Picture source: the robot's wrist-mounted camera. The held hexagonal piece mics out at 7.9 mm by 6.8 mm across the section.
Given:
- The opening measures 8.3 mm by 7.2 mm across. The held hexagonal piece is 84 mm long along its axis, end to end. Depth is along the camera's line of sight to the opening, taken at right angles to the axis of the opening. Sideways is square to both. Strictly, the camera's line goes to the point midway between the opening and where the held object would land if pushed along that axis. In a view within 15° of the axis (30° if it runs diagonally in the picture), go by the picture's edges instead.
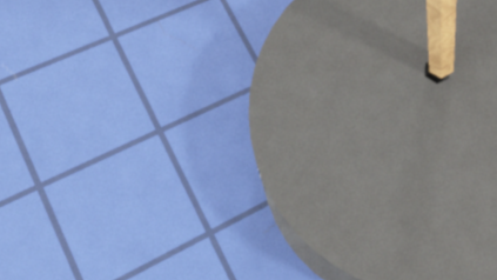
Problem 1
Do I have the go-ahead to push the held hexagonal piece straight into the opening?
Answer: No. Swing the held hexagonal piece's back end 9 degrees right and 4 degrees farther from the camera, pivoting on its tip. Shift the held hexagonal piece 0.7 mm closer to the camera. Then guide it straight in.

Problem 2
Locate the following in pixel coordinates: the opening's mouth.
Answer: [437, 70]

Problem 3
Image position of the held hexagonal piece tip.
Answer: [441, 65]

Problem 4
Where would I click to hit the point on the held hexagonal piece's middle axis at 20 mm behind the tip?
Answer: [441, 34]

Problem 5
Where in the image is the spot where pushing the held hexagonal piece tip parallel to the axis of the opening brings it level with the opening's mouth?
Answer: [439, 69]

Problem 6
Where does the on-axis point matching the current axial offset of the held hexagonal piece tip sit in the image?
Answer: [438, 66]
